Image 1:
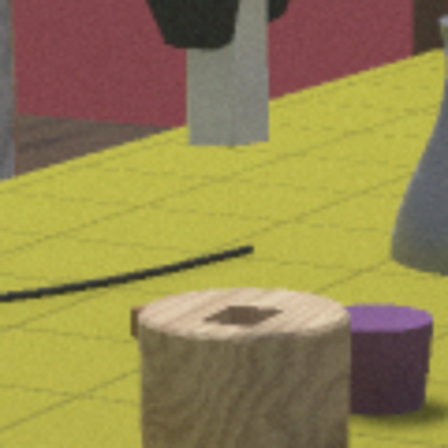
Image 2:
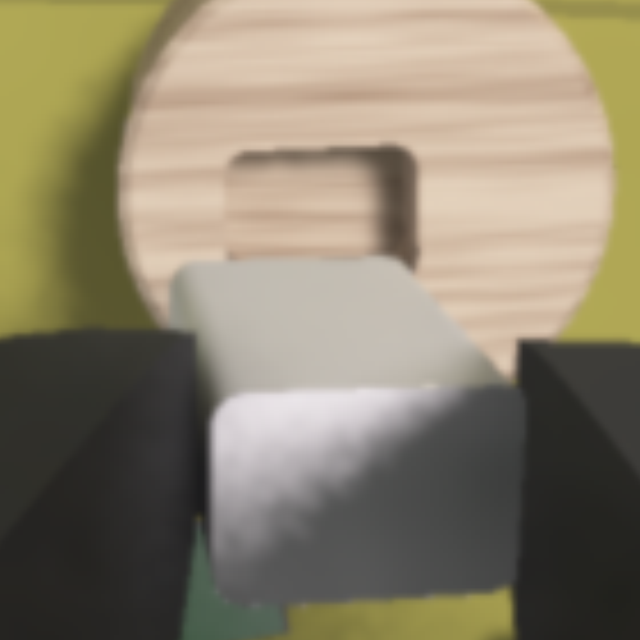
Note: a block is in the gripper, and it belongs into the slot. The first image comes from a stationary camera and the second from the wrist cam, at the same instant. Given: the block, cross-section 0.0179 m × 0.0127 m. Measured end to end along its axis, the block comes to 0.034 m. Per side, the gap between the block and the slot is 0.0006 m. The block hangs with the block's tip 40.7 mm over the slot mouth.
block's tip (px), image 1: [228, 142]
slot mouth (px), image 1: [242, 315]
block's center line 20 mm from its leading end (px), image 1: [227, 50]
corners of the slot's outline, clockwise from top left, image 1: [198, 321], [232, 304], [286, 309], [253, 327]
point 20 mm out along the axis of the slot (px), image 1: [241, 229]
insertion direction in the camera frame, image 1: [0.00, 0.92, 0.38]
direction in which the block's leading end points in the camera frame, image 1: [0.00, 0.95, 0.30]
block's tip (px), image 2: [289, 341]
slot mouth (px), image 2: [322, 217]
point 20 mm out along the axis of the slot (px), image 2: [341, 270]
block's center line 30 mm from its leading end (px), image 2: [360, 475]
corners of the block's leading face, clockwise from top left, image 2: [169, 260], [409, 256], [404, 418], [171, 426]
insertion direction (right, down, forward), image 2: [-0.08, -0.24, 0.97]
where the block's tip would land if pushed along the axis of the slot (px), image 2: [263, 215]
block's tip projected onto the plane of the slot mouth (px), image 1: [230, 320]
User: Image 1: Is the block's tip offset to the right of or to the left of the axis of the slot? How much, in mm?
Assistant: left, 2.8 mm
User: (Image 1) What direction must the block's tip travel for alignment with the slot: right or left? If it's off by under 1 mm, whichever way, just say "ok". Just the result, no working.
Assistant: right
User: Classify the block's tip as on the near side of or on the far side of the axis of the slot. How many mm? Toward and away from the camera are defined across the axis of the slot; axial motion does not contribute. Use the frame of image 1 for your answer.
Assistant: near side, 5.1 mm
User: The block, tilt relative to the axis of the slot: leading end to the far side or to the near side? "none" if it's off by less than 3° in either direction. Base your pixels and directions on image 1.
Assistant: near side
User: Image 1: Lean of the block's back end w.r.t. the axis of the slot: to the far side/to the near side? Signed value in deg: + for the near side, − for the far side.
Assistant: -5
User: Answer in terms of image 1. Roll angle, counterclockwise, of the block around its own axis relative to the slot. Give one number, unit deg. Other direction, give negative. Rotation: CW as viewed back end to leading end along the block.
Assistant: -3
